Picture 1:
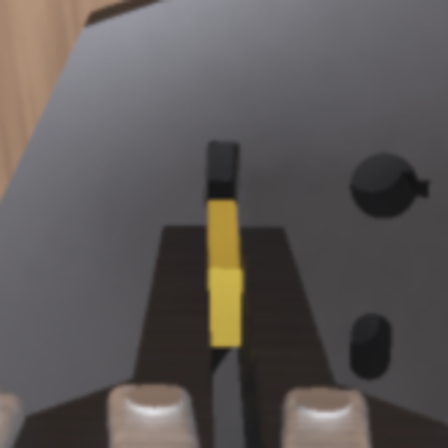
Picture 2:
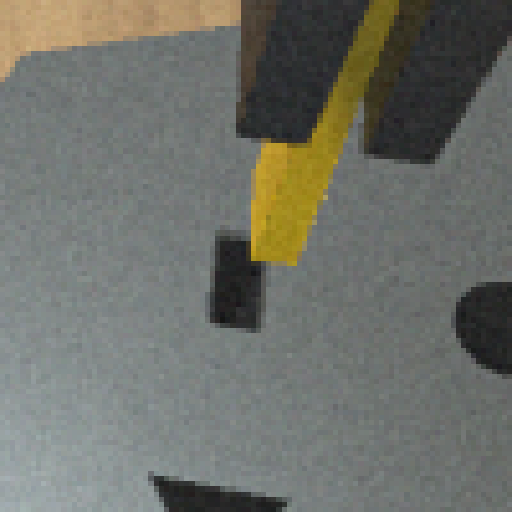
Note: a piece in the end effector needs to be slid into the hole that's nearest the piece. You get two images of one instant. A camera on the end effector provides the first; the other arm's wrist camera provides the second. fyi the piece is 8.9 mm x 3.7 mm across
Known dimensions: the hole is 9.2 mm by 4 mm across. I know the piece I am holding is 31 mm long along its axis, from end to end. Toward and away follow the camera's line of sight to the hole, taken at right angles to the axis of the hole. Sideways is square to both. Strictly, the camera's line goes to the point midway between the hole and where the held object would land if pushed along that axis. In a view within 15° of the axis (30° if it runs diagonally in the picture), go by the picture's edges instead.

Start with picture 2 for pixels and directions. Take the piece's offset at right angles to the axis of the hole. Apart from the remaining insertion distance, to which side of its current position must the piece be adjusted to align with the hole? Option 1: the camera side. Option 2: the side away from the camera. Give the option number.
2
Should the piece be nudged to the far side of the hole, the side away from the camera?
Yes
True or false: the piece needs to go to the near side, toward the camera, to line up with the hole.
False
